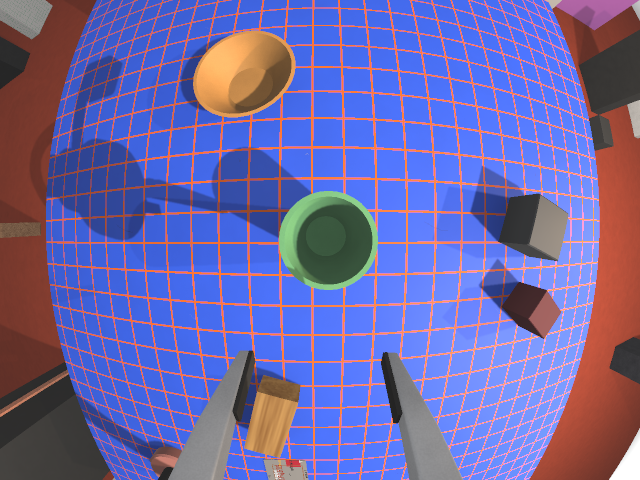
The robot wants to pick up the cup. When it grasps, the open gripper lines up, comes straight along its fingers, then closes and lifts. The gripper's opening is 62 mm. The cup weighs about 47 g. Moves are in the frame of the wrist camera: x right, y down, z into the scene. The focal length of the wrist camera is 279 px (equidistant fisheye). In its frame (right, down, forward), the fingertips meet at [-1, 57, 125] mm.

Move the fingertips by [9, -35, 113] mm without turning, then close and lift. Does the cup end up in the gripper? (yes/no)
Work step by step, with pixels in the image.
Open fingertips: [293, 265] and [365, 266]
Their height above the table: 20 mm
Way in: clear.
The fingers overlap it by 11 mm from their tips.
They only catch its edge, so the first finger pushes it aside.
Answer: no

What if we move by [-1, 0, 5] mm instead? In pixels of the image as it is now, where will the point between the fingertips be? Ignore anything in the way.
[316, 354]

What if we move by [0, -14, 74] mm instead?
[318, 298]

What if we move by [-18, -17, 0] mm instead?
[280, 325]

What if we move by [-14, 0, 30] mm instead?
[295, 337]
